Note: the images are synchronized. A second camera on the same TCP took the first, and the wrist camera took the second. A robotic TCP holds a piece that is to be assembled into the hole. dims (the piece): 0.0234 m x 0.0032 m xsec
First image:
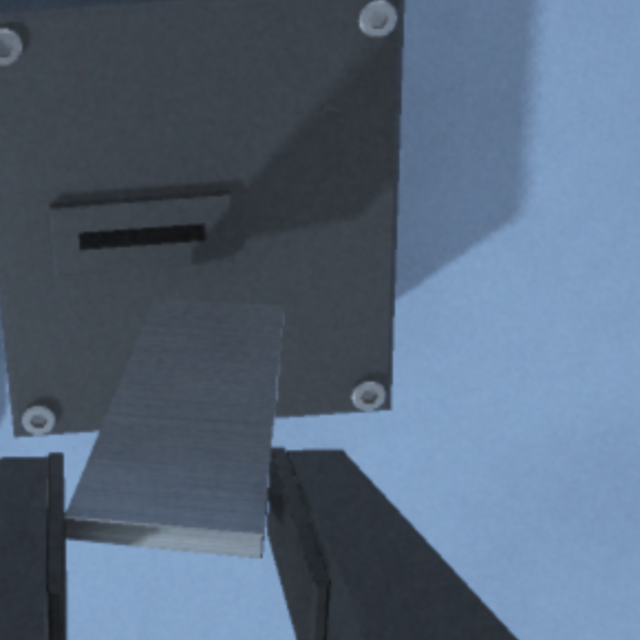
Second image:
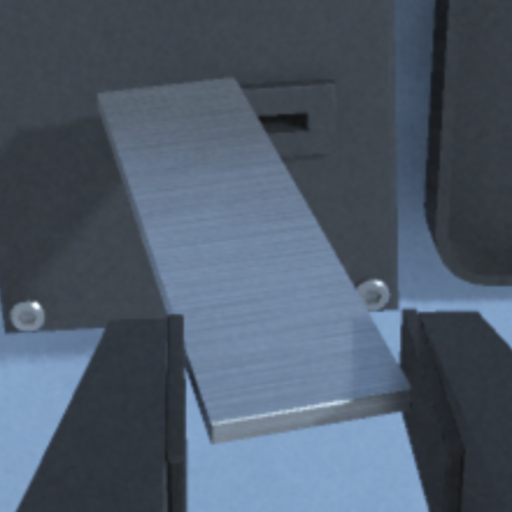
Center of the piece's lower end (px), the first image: [218, 310]
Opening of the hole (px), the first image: [142, 236]
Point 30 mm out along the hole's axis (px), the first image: [157, 306]
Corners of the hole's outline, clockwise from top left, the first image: [78, 232], [205, 223], [206, 241], [79, 250]
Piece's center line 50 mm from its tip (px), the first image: [189, 428]
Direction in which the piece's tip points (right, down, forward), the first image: [0.21, -0.26, 0.94]
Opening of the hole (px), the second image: [242, 126]
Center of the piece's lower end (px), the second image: [166, 93]
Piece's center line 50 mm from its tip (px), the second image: [243, 263]
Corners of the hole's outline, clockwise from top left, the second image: [175, 121], [308, 112], [309, 131], [176, 139]
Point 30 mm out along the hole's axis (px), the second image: [249, 202]
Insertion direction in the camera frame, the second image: [0.01, -0.35, 0.94]
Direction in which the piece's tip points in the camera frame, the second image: [-0.22, -0.44, 0.87]
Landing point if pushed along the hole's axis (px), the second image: [167, 71]
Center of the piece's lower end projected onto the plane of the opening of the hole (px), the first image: [210, 287]

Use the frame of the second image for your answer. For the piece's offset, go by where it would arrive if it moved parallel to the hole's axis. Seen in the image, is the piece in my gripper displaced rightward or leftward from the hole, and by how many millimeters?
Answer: Leftward, 13.0 mm

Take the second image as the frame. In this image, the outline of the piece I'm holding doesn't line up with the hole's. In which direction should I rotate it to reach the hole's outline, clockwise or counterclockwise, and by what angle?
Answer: Counterclockwise, 3°.

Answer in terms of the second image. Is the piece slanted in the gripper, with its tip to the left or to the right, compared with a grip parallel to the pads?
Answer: Left

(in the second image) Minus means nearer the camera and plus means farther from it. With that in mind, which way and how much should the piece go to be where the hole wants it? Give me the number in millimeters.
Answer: +10.8 mm

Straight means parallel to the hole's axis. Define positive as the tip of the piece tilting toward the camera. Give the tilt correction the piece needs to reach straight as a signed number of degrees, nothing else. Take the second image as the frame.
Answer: -6

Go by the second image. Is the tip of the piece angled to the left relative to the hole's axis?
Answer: Yes

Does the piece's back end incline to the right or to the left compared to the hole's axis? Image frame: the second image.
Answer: Right
